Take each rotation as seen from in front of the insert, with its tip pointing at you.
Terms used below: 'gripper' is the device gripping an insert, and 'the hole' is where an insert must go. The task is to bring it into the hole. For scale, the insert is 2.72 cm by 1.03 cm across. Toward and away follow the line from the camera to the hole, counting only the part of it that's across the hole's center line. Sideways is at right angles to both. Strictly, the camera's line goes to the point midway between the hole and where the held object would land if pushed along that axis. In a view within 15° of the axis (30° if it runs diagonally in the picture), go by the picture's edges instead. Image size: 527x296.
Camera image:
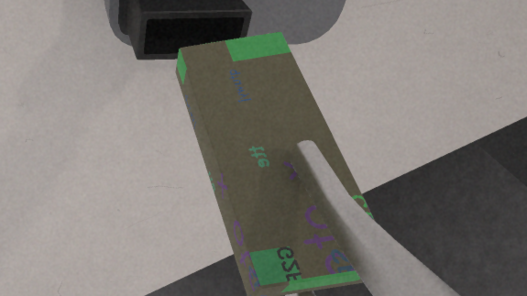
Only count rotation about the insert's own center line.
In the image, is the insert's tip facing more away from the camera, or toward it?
away
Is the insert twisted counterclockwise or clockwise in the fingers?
clockwise
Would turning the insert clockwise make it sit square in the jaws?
no
